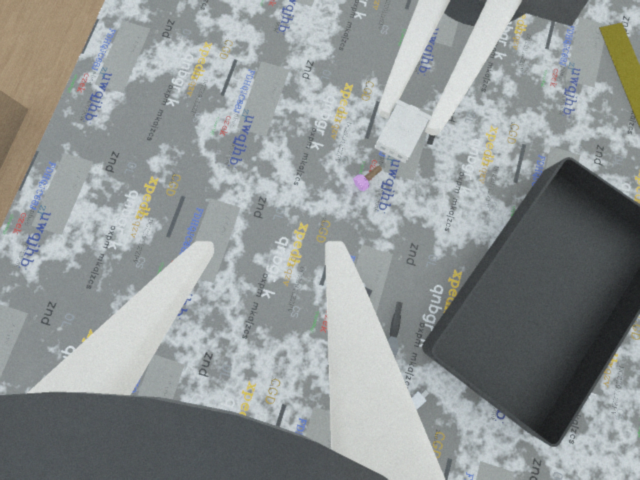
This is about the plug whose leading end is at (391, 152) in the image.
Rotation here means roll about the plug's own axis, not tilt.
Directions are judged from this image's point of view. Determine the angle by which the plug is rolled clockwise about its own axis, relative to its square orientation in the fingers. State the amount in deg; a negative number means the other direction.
10
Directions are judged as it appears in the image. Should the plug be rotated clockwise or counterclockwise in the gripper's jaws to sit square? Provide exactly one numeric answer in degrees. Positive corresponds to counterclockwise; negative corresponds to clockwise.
10
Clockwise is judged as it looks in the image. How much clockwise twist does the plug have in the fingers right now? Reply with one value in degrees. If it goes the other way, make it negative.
10
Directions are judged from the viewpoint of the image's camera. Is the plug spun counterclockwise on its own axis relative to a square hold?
no
